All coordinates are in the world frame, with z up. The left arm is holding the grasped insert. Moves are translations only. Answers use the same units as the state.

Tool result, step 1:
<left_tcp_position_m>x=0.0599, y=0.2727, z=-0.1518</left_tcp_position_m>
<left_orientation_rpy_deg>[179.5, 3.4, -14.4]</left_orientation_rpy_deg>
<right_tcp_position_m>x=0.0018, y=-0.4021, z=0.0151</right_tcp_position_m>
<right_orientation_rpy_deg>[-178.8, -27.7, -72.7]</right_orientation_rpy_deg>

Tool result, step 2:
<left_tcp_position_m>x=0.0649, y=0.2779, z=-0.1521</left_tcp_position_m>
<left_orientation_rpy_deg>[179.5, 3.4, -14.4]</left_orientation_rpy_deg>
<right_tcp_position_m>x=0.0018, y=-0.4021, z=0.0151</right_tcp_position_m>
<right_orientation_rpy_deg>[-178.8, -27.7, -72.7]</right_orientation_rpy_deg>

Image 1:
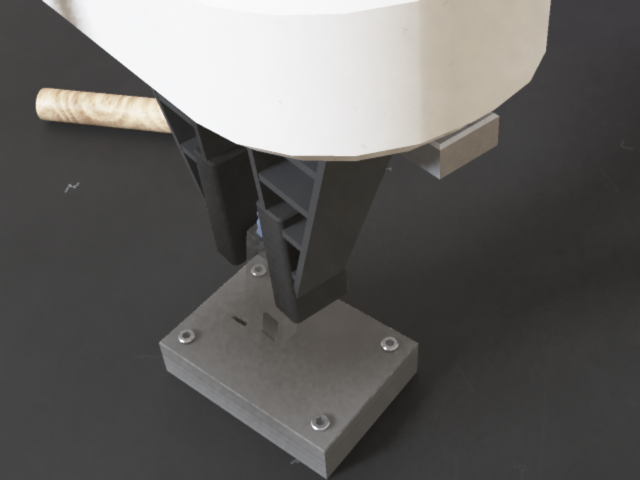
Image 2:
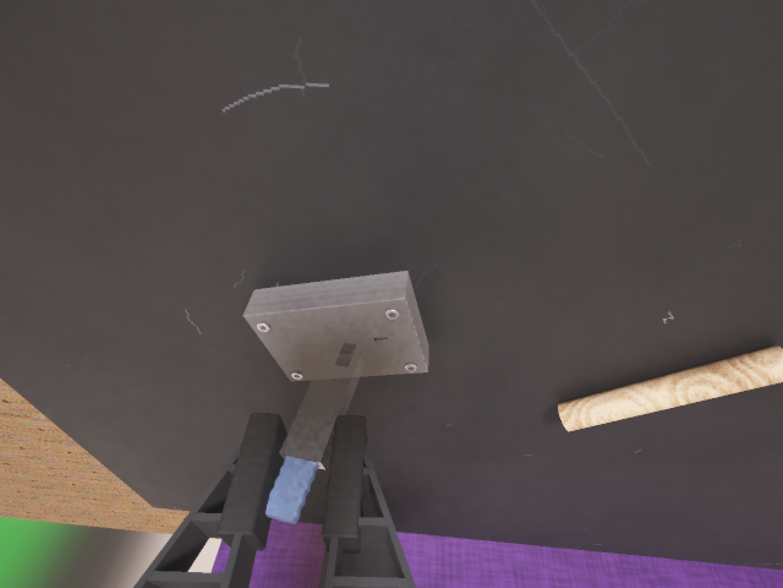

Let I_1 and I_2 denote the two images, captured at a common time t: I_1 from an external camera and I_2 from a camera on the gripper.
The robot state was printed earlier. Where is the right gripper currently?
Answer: x=0.0018, y=-0.4021, z=0.0151

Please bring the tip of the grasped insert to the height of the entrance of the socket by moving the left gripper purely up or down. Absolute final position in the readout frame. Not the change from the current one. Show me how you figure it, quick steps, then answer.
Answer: Now at x=0.0649, y=0.2779, z=-0.1521
Move by x=0.0000, y=0.0000, z=-0.0012
x: 0.0649 + 0.0000 = 0.0649
y: 0.2779 + 0.0000 = 0.2779
z: -0.1521 - 0.0012 = -0.1533
Answer: x=0.0649, y=0.2779, z=-0.1533

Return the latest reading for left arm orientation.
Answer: [179.5, 3.4, -14.4]
